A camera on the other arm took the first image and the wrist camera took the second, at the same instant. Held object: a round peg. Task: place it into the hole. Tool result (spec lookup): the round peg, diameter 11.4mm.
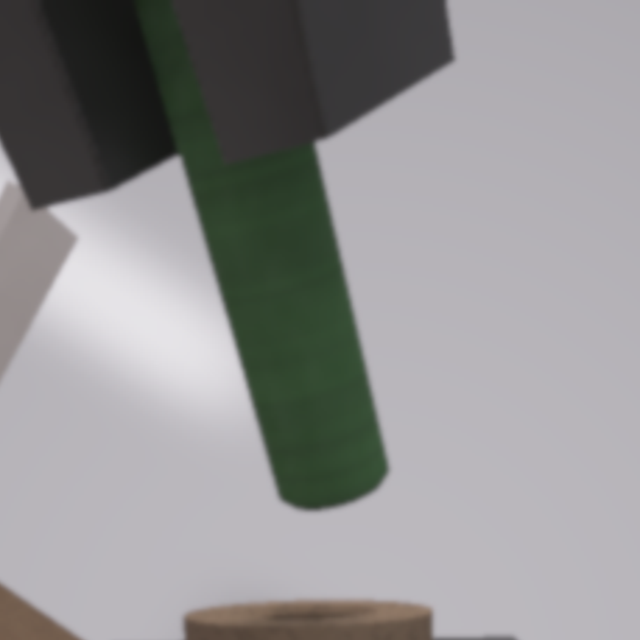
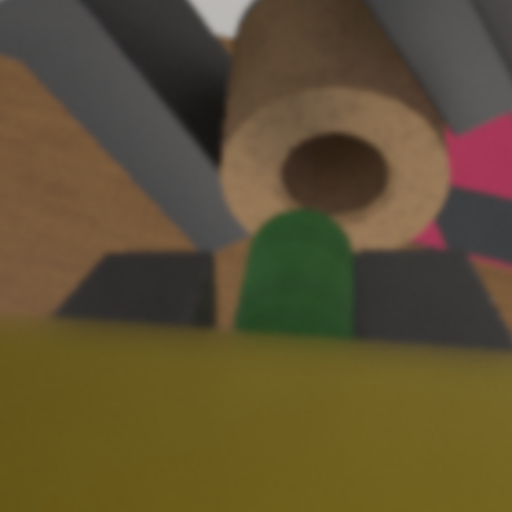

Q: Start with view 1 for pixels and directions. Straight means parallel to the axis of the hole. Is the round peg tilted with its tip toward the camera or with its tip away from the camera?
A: It's tilted 21° with its tip away from the camera.

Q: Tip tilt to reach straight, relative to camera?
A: 21° toward the camera.

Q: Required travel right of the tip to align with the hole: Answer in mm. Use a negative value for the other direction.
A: -3.0

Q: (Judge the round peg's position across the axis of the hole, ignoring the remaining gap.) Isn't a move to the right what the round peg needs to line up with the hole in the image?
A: No

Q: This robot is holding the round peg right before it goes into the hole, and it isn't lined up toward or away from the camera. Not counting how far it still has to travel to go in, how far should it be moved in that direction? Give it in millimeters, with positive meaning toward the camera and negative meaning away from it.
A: -1.9 mm

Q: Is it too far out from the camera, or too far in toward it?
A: Too far in toward the camera, 1.9 mm.

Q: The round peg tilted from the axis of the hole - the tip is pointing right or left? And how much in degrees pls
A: Right, 13 degrees
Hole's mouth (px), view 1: (308, 611)
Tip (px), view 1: (335, 490)
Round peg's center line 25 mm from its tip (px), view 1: (267, 225)
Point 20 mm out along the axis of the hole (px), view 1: (303, 411)
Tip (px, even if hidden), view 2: (301, 256)
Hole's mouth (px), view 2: (335, 180)
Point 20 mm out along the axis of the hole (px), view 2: (334, 309)
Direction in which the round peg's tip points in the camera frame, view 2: [0.04, -0.40, 0.92]
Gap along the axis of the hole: 12.2 mm
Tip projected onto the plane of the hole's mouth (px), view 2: (303, 181)
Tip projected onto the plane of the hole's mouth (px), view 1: (338, 612)

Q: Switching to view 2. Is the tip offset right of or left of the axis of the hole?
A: Left

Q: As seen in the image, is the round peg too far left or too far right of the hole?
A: Too far left
